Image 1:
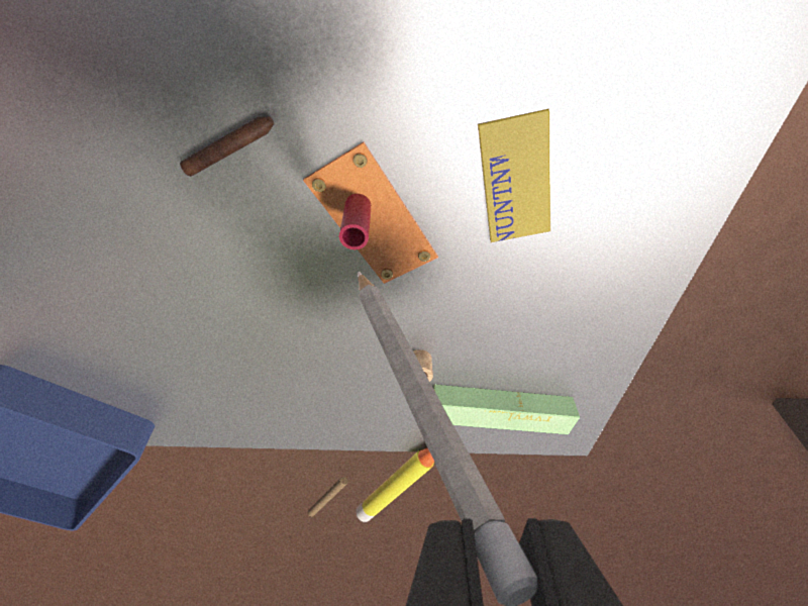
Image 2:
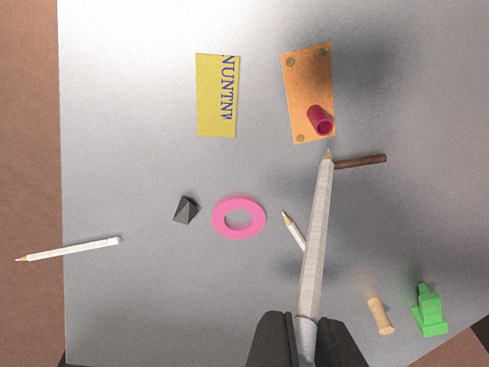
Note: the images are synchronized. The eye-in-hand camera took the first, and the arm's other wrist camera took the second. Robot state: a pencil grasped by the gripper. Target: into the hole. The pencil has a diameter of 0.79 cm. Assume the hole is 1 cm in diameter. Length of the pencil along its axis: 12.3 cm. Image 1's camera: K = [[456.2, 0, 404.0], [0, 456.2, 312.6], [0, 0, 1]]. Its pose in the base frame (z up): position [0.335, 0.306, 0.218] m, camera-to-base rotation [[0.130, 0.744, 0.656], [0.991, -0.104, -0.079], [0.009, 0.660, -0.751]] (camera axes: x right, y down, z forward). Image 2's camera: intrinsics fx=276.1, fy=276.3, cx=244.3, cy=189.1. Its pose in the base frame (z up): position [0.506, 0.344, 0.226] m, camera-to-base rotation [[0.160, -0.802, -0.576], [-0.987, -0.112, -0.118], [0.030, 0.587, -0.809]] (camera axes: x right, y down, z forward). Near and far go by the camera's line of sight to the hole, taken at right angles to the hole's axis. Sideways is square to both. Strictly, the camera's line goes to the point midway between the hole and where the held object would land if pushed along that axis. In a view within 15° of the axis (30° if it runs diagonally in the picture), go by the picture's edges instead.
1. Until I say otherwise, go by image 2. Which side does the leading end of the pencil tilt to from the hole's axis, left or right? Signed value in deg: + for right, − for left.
17
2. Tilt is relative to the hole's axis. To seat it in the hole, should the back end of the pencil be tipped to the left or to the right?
right
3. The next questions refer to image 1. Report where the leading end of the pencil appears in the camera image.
x=358, y=272
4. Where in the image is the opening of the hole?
x=353, y=237
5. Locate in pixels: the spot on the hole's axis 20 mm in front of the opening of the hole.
x=350, y=263
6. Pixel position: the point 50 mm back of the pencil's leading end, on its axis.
x=395, y=347
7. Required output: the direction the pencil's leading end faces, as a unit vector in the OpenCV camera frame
[-0.30, -0.52, 0.80]
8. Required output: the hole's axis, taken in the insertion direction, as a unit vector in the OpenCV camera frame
[-0.01, -0.66, 0.75]
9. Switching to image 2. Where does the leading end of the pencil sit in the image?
x=328, y=149
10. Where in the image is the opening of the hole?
x=324, y=127
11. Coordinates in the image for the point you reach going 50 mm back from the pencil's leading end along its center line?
x=321, y=200
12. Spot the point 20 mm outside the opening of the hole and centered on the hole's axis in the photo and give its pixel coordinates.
x=332, y=140
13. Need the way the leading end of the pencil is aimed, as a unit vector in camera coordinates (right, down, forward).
[0.30, -0.60, 0.74]
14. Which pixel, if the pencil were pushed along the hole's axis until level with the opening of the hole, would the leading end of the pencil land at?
x=317, y=129
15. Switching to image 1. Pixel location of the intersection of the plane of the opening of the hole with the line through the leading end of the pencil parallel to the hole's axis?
x=362, y=231
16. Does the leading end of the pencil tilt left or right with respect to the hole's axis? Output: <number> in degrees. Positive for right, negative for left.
-15
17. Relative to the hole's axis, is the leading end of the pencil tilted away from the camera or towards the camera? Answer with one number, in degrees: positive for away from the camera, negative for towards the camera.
11
